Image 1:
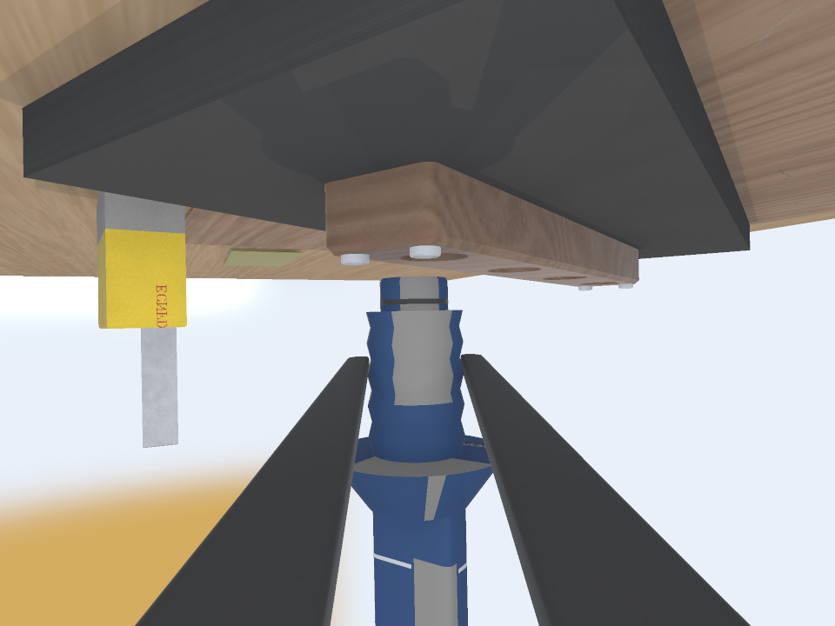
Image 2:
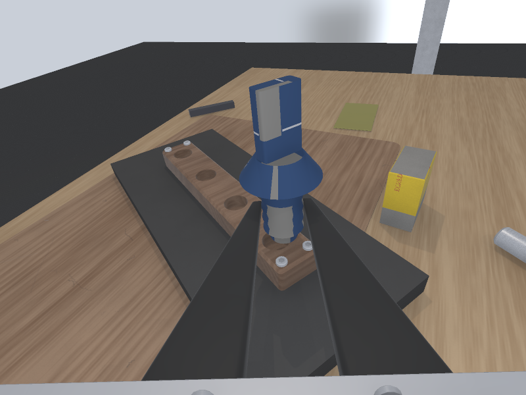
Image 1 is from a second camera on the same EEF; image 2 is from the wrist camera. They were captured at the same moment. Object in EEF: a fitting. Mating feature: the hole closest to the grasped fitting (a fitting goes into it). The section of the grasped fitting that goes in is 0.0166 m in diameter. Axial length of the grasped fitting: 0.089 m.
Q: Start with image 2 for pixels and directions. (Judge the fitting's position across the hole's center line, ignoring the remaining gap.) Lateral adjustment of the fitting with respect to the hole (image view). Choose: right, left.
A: Left
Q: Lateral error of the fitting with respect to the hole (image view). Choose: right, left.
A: Right
